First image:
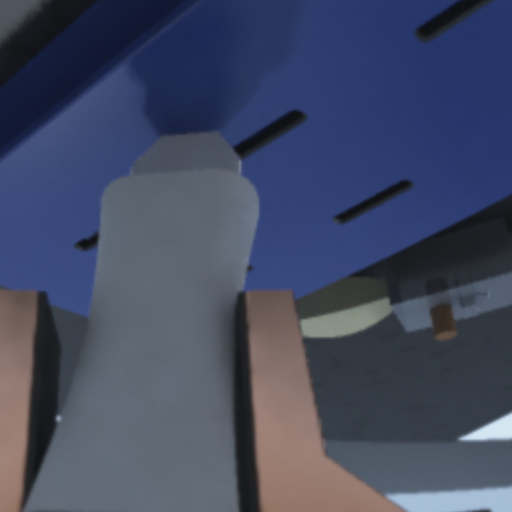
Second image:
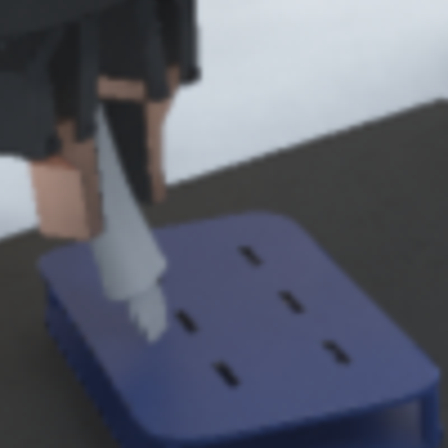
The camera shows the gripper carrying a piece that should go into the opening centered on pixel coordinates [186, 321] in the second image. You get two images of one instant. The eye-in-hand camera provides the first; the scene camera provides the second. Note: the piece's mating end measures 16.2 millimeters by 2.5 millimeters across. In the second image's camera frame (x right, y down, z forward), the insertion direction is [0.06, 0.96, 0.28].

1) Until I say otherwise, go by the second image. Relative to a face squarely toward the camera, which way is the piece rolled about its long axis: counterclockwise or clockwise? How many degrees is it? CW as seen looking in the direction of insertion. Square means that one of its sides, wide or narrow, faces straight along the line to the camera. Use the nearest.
Hard to tell from this view: somewhere between 37 degrees clockwise and 3 degrees clockwise. A closer look or another angle would help.
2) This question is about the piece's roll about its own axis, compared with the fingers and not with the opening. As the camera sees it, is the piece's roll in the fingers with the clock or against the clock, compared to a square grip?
against the clock
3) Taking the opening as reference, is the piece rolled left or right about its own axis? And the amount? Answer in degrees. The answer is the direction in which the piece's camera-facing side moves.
37 degrees left
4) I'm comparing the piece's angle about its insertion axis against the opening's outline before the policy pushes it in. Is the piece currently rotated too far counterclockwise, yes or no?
No.
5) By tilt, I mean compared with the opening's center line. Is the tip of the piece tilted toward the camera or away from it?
toward
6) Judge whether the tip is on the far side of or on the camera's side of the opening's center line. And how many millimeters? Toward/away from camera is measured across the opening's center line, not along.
8.4 mm to the camera's side
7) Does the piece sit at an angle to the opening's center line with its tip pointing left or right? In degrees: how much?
16 degrees right
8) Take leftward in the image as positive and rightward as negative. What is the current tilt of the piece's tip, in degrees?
-16°
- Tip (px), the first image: (190, 137)
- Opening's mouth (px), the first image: (261, 138)
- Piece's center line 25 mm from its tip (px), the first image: (173, 254)
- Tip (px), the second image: (158, 333)
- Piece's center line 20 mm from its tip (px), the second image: (131, 267)
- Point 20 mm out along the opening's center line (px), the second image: (180, 251)
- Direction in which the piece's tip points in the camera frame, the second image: [0.34, 0.91, 0.24]
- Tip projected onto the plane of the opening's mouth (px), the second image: (159, 336)
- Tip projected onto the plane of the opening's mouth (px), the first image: (189, 134)
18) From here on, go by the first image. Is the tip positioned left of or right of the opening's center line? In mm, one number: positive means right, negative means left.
-11.0
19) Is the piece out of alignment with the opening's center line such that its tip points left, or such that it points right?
Right
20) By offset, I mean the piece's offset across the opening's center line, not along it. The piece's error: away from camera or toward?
Toward the camera.
